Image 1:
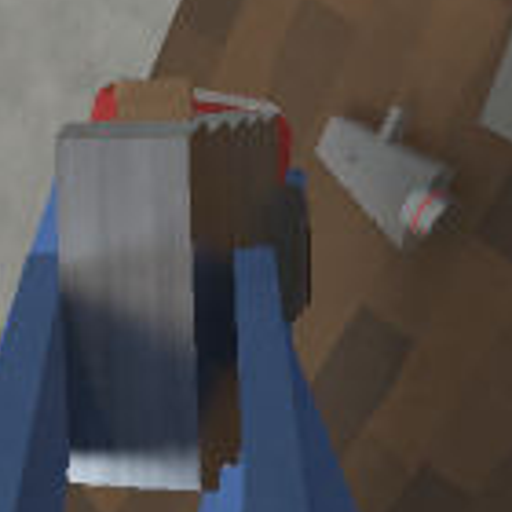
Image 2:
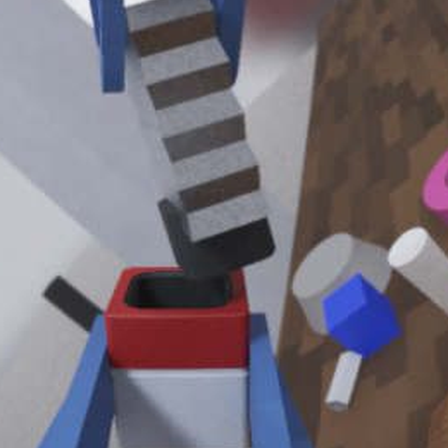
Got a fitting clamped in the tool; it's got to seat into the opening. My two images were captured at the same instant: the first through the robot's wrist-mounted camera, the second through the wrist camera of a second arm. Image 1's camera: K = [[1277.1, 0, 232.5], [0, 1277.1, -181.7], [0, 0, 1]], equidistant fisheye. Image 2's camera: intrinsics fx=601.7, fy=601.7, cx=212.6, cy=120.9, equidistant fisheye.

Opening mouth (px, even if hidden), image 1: (177, 203)
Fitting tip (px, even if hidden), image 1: (243, 249)
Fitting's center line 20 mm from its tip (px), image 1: (200, 274)
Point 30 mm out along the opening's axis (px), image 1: (172, 252)
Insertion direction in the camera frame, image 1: [-0.03, 0.14, 0.99]
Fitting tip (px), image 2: (225, 259)
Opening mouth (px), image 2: (179, 288)
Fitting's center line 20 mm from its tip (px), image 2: (192, 151)
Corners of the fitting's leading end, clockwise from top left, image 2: (177, 262), (253, 236), (278, 254), (192, 285)
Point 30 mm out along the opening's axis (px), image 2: (173, 126)
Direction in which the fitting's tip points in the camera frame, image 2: [0.28, 0.96, 0.08]
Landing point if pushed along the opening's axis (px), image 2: (225, 293)
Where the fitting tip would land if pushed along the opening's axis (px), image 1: (241, 239)

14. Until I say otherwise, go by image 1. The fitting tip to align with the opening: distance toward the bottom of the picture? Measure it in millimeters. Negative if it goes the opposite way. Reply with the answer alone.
-4.5

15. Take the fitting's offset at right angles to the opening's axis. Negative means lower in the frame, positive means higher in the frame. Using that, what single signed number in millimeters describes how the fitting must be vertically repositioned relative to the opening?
+4.5 mm

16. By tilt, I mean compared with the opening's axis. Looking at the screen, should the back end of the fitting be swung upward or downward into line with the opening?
downward

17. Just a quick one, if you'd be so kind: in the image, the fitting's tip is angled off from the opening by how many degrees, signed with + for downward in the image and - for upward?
+4°

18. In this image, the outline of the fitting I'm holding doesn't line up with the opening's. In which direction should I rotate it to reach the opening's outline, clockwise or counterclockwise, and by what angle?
Clockwise, 13°.

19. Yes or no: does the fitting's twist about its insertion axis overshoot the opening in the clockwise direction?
No

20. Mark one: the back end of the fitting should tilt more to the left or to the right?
right

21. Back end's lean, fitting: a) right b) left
b

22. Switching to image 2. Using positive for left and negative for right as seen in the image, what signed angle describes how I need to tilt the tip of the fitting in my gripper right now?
15°
